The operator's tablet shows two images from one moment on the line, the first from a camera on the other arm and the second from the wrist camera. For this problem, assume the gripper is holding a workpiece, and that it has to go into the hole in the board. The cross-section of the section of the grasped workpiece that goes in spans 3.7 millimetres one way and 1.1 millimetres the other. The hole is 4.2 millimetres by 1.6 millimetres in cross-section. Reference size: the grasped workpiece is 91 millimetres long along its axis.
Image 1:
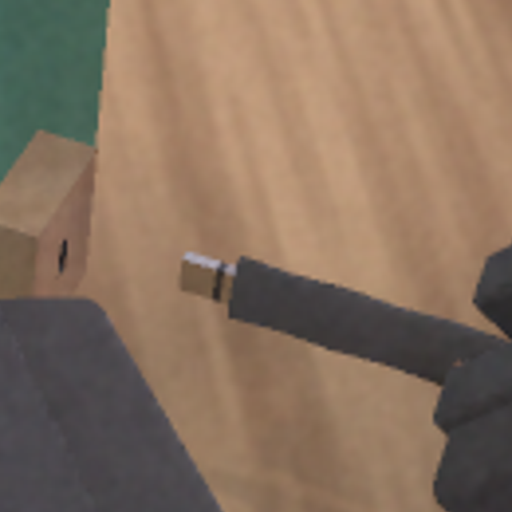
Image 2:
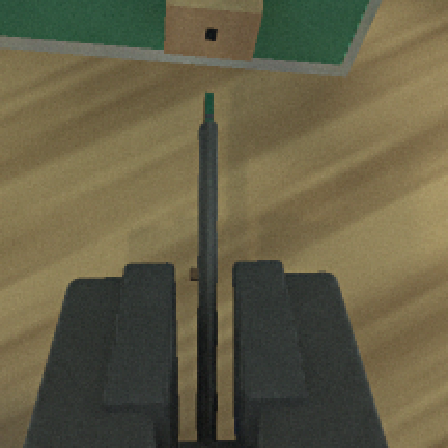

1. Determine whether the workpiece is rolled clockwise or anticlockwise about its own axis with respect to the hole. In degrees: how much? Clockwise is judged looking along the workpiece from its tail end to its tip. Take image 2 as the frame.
Unclear from this view: somewhere between 13° clockwise and 20° anticlockwise. A closer look or another angle would help.
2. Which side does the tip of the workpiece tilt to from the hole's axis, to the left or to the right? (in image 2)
left
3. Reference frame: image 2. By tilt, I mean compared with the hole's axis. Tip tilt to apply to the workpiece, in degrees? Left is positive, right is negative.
-3°
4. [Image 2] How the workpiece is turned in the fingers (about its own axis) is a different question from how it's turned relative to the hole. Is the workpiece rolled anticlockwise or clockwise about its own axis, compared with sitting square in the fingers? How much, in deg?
Unclear from this view: somewhere between 10° clockwise and 23° anticlockwise. I'd look again from closer, or from another side.
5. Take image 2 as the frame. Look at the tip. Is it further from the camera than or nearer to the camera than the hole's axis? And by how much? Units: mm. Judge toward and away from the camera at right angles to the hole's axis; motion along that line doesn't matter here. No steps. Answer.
3.4 mm nearer
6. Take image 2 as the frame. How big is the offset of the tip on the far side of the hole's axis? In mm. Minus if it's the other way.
-3.4
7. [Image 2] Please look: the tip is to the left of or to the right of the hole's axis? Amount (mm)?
0.1 mm right
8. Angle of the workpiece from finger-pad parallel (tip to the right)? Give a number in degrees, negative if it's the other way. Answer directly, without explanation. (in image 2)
1
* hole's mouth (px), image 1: [62, 256]
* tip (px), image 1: [182, 270]
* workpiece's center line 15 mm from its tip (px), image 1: [347, 322]
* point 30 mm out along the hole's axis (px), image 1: [381, 368]
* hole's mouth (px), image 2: [211, 34]
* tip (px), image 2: [208, 97]
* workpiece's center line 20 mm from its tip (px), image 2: [207, 235]
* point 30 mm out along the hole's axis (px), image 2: [200, 232]
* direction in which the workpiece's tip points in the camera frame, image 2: [-0.03, -0.96, 0.28]
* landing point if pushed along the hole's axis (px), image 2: [212, 24]
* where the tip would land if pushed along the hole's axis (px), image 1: [65, 229]
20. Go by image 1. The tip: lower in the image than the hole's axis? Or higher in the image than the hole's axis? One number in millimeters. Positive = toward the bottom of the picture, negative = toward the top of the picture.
-2.4
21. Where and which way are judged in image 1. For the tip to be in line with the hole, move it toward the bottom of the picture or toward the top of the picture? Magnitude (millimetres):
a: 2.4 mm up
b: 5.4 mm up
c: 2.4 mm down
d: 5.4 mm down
c
